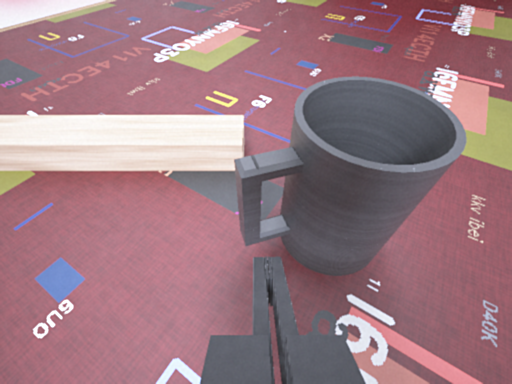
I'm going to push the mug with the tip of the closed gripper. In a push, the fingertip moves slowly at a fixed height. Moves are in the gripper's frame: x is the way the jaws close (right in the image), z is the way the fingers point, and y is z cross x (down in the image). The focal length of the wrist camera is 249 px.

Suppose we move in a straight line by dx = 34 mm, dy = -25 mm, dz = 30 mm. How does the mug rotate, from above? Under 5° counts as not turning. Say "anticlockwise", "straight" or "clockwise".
straight

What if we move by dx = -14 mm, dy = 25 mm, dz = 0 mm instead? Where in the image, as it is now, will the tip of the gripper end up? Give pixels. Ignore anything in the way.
(238, 316)

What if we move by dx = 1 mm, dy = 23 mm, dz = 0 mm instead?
(269, 312)
